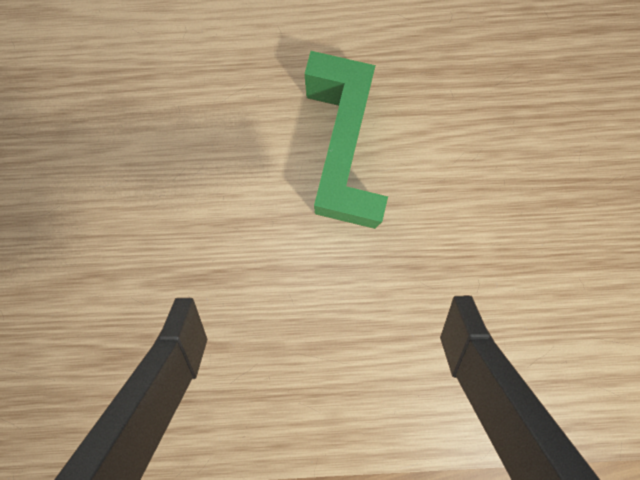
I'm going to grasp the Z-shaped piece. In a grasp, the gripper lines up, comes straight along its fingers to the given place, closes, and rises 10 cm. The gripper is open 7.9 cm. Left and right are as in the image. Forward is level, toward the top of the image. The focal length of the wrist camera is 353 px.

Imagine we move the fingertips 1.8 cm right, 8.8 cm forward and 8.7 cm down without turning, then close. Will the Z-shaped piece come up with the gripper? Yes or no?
Yes

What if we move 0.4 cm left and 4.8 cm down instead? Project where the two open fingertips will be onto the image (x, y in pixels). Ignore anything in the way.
(229, 306) and (400, 305)

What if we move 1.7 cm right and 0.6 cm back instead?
(253, 336) and (499, 335)

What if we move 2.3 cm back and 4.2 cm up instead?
(125, 460) and (523, 458)

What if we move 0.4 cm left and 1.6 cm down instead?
(207, 314) and (420, 312)
